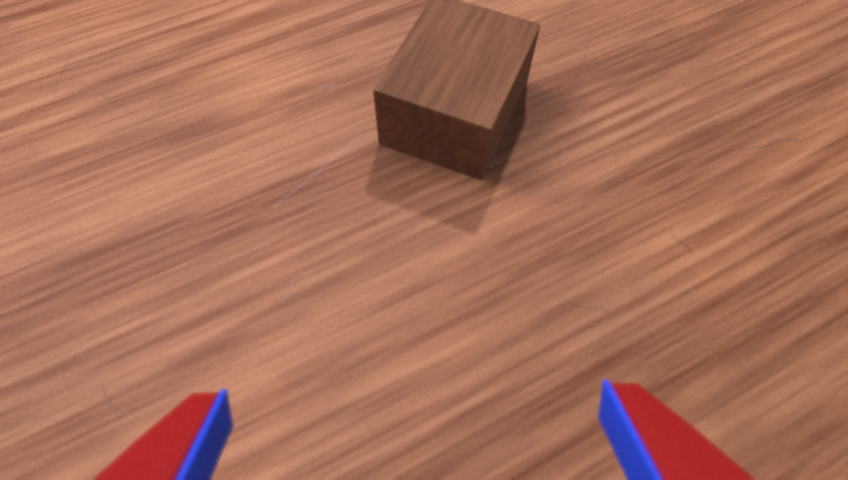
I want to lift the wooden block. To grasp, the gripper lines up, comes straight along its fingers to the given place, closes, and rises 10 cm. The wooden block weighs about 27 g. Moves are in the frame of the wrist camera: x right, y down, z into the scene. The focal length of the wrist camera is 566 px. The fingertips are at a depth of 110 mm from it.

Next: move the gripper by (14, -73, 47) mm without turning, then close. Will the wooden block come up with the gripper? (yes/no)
no

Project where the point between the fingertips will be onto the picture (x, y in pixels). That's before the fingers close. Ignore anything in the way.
(467, 92)

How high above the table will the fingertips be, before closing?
33 mm
